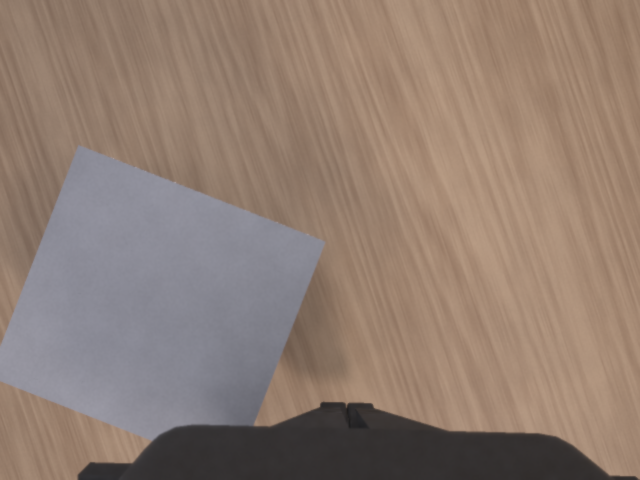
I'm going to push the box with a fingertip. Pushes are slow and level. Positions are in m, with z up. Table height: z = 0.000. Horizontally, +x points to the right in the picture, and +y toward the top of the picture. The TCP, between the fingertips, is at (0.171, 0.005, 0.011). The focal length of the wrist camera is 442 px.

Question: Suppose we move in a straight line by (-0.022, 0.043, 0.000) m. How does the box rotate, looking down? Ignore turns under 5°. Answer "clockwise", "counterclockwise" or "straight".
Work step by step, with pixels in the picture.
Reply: The push goes from (346, 412) to (282, 287).
In the picture, it goes mostly up.
The center of mass is at (179, 299). Projected to the push's height, it's at (186, 296).
The push's line passes right of the center of mass.
Pushing up, right of the center of mass, turns it counterclockwise.
Answer: counterclockwise

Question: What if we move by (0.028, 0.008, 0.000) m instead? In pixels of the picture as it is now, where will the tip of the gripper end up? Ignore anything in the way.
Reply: (427, 390)
